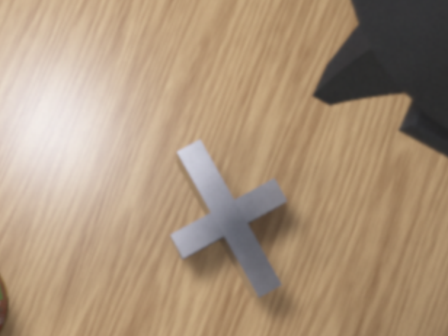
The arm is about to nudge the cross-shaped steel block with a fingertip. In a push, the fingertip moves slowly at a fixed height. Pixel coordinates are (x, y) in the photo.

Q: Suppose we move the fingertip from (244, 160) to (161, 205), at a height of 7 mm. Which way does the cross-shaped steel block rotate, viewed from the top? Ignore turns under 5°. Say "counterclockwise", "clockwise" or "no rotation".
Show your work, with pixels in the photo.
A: In the photo, it goes mostly left.
The center of mass is at (226, 220).
The push's line passes above the center of mass.
Pushing left, above the center of mass, turns it counterclockwise.
Answer: counterclockwise
